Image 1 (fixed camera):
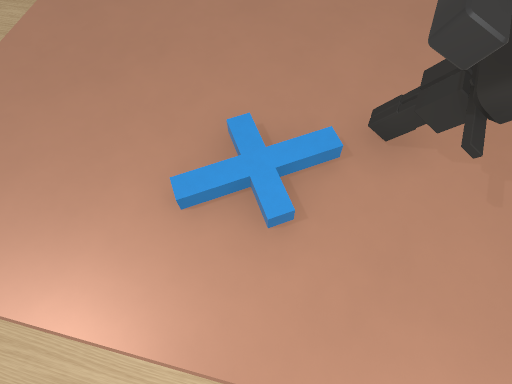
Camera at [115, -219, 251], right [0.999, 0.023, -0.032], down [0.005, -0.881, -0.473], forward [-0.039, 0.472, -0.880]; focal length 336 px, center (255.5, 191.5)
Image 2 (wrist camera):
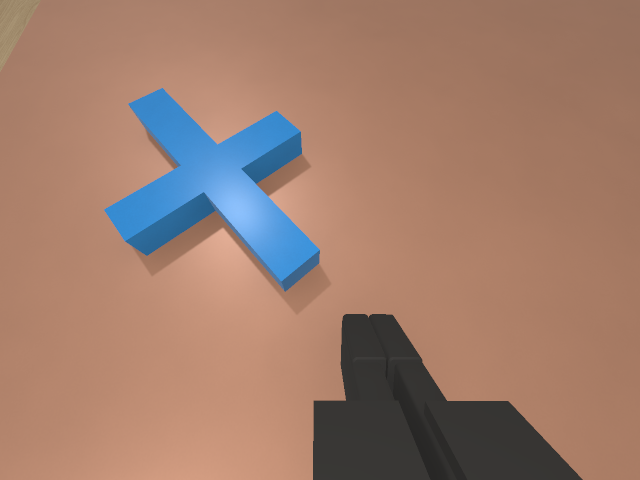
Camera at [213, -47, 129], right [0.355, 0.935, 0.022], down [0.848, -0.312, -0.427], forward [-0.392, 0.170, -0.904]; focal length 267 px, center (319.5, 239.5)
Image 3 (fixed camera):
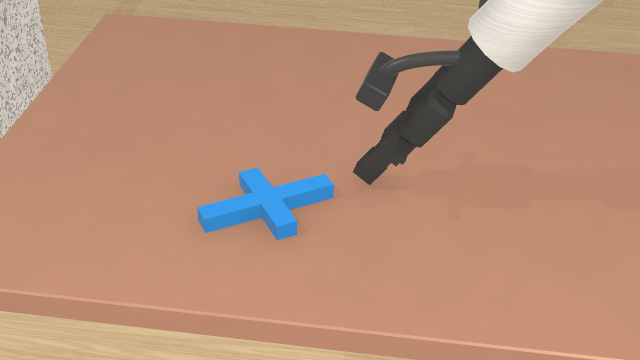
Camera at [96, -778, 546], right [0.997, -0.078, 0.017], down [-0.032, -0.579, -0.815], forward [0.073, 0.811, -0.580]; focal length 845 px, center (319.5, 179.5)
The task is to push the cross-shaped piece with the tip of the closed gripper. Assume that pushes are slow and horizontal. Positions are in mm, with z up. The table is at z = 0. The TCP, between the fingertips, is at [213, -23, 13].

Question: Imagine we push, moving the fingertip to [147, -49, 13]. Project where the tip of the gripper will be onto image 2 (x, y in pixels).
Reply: [262, 227]

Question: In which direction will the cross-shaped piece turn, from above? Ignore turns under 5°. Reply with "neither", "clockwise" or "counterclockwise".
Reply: neither

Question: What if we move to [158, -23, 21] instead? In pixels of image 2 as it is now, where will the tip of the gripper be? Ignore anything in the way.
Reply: [320, 222]

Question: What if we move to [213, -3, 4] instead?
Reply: [403, 326]
